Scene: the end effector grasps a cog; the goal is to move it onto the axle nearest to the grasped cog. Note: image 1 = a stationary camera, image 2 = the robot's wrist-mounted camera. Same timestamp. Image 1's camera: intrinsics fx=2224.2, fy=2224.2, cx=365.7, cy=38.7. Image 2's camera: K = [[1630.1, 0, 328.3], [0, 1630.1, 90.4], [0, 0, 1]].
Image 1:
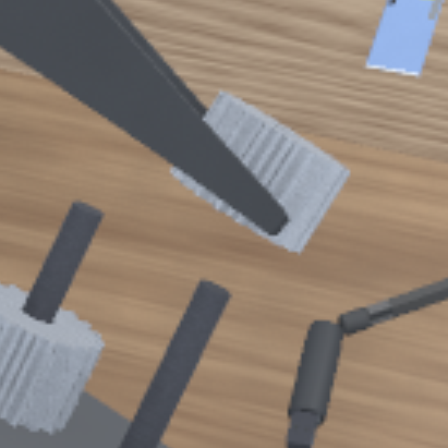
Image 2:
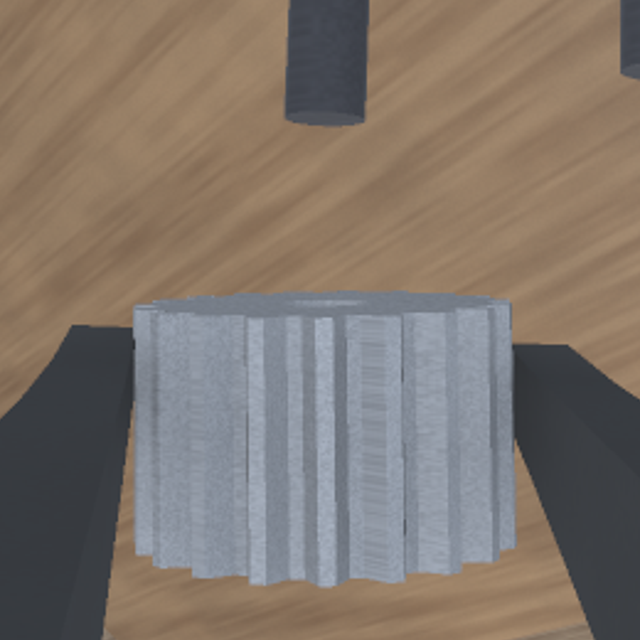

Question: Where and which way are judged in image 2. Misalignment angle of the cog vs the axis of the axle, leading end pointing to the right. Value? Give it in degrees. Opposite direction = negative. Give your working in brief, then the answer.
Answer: Leading end at x=322, y=302
20 mm back along its center line: x=325, y=508
If it were straight, that would be at x=314, y=511
The difference has a component of 10.5 px to the right
At about 10.31 px/mm, that's 10.5 / 10.31 = 1.0 mm
Its rear end leans asin(1.0 / 20) = 3° that way, so its leading end points to the left
Answer: -3

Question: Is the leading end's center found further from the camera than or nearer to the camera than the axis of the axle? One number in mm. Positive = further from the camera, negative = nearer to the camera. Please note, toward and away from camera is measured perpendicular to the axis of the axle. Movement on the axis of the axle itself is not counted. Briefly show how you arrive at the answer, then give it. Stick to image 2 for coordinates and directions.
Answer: Image 2: leading end at x=322, y=302, axle at x=324, y=119
Image 1: leading end at x=235, y=212, axle at x=215, y=287
Let g be the gap along the axis, d the offset away from image 2's camera, and s the offset to the right in image 2
s ≈ 0.5 mm
In image 2 it looks 18.1 mm out along the axis: 0.98 g + 0.18 d = 18.1
In image 1 it looks -3.7 mm across the axis (right is positive): 0.94 d - 0.34 s = -3.7
Solving: g = 19.2 mm, d = -3.8 mm
Answer: -3.8

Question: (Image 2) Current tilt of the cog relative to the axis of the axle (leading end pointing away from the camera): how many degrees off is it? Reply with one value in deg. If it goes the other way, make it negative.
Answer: -8

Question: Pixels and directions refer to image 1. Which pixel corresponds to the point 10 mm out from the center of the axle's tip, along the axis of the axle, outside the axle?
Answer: x=233, y=251

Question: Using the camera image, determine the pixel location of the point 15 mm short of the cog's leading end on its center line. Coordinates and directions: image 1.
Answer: x=268, y=159

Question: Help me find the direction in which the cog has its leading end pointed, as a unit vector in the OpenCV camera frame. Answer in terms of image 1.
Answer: [-0.53, 0.85, 0.00]

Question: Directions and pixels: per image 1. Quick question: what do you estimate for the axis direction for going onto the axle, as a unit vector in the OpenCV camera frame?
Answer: [-0.44, 0.89, 0.10]

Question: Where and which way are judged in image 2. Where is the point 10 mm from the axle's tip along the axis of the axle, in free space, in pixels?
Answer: x=321, y=215

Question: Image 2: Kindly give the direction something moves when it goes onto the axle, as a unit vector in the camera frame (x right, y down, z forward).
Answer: [0.04, -0.98, 0.19]

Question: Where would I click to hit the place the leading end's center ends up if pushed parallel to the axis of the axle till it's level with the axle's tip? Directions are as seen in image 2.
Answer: x=329, y=112

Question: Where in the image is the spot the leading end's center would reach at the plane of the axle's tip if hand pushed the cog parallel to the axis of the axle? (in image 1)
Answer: x=201, y=281

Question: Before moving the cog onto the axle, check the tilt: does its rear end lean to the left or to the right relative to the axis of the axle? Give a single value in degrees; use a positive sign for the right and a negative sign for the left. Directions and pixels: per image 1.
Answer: 6

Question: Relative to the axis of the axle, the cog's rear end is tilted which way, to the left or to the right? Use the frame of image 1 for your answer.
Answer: right
